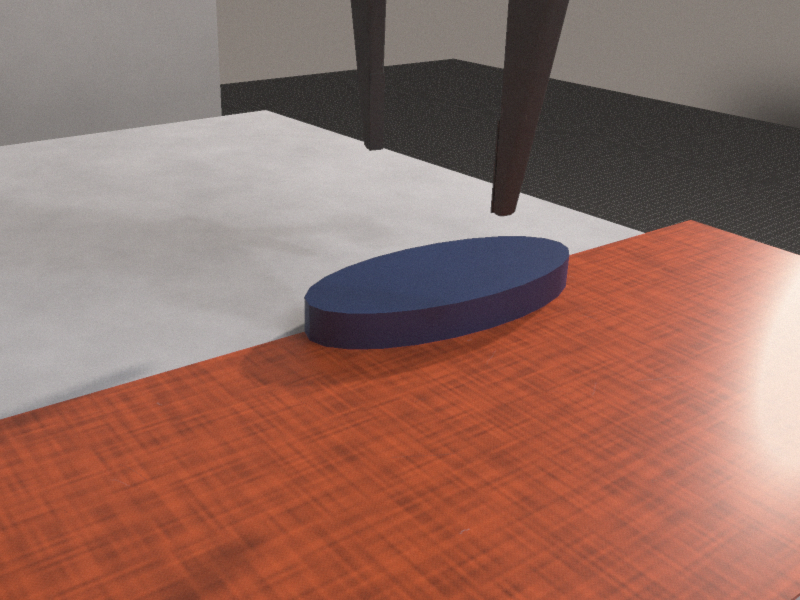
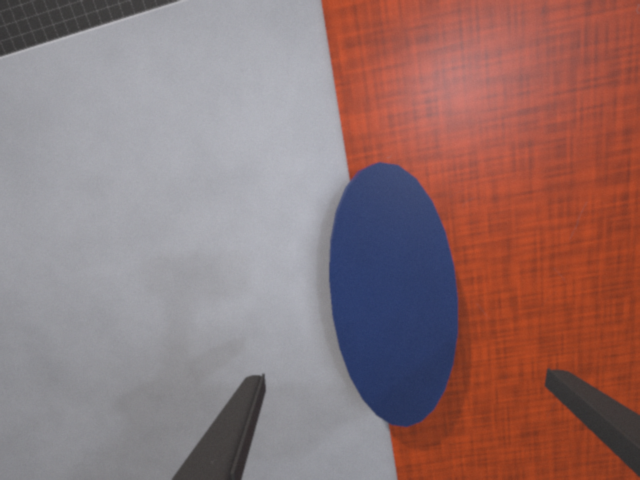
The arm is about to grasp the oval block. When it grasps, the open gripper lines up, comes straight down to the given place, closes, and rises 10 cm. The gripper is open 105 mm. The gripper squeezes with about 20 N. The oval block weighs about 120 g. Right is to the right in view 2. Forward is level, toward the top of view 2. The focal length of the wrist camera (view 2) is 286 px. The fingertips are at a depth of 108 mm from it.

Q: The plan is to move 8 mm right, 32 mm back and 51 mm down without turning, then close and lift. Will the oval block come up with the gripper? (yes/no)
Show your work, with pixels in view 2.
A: Open fingertips: (299, 369) and (482, 365)
Their height above the table: 10 mm
Way in: clear.
The fingers overlap it by 7 mm from their tips.
Width at the pads: 56 mm
Once gripped, the pads press on it about 15° from head-on.
Weight: about 120 g
Center of mass: (391, 301), 40 mm horizontally from the middle of where it's gripped
The pads can hold that.
Answer: yes

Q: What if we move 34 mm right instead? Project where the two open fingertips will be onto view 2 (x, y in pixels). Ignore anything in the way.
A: (354, 383) and (638, 378)

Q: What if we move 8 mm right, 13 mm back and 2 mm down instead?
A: (287, 406) and (556, 402)
